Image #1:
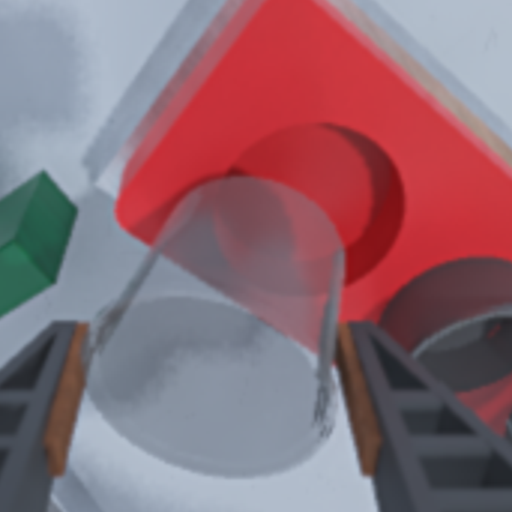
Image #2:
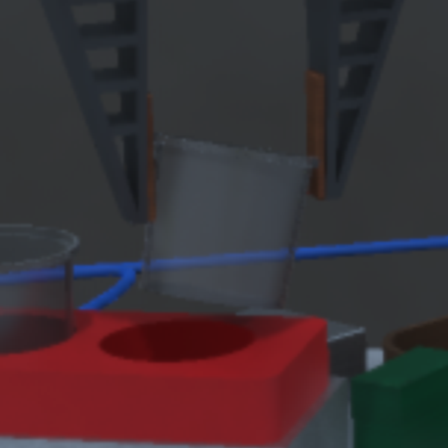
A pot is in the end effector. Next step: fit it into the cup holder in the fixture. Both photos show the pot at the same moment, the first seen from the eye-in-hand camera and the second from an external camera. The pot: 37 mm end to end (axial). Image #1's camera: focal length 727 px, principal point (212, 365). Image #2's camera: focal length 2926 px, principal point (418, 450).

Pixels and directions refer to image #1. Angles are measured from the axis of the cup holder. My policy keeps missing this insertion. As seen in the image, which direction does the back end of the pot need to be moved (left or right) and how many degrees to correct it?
Right, 15 degrees
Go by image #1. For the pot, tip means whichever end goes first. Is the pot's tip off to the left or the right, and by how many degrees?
The right, 15°
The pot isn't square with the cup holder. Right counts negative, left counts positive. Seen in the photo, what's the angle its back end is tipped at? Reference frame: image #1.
15°
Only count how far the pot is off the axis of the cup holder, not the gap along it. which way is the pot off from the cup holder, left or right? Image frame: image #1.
left
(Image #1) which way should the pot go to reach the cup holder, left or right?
right
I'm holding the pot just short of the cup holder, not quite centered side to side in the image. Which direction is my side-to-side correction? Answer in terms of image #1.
Rightward.
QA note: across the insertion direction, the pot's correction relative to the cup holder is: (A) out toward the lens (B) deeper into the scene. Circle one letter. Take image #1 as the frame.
A
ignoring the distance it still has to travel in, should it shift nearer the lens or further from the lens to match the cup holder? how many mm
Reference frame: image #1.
nearer the lens, 2.5 mm
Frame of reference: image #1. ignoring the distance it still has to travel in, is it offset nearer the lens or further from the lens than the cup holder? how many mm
further from the lens, 2.5 mm
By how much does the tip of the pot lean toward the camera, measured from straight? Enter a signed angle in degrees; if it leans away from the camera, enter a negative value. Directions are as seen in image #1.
3°
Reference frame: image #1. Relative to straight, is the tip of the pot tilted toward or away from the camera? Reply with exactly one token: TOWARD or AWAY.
TOWARD
